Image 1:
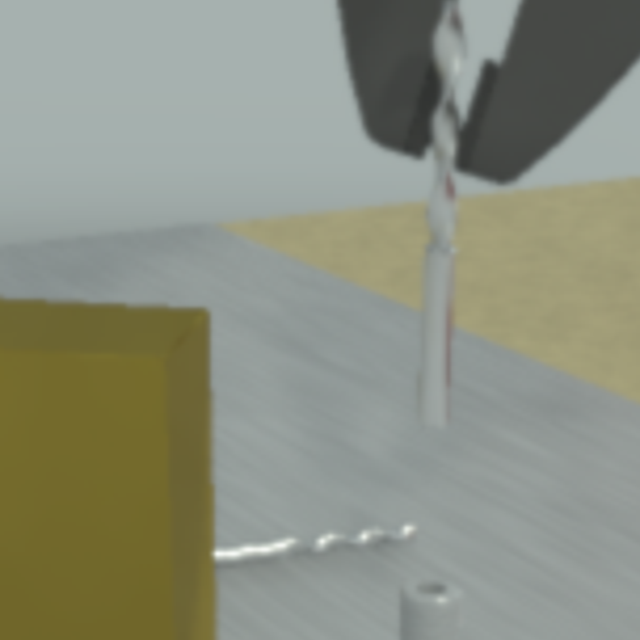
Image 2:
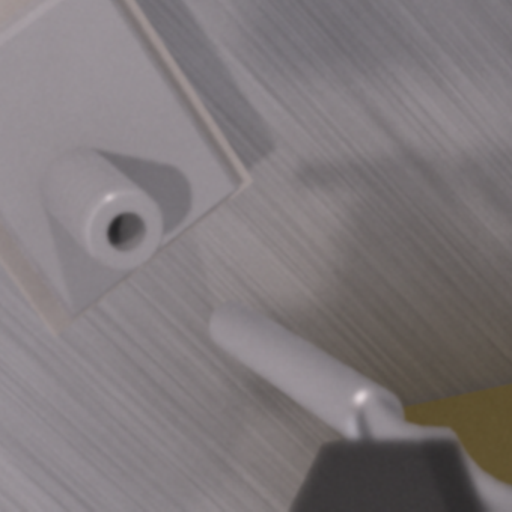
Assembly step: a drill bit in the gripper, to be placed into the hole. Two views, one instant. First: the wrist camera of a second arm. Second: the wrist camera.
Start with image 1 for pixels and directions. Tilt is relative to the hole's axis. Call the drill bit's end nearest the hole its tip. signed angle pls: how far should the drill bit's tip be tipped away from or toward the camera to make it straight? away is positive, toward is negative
-9°
